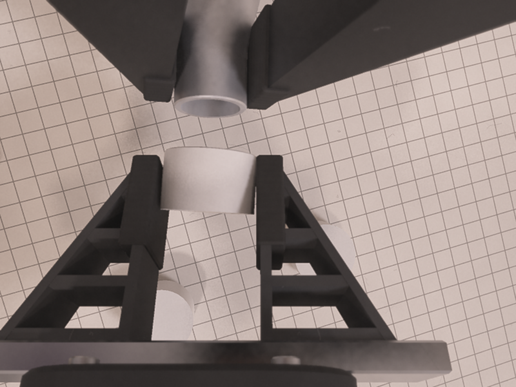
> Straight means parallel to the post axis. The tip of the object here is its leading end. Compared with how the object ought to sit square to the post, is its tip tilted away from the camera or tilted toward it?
Toward it

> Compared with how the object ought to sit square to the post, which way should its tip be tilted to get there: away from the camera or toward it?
Away from the camera

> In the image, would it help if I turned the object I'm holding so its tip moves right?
No
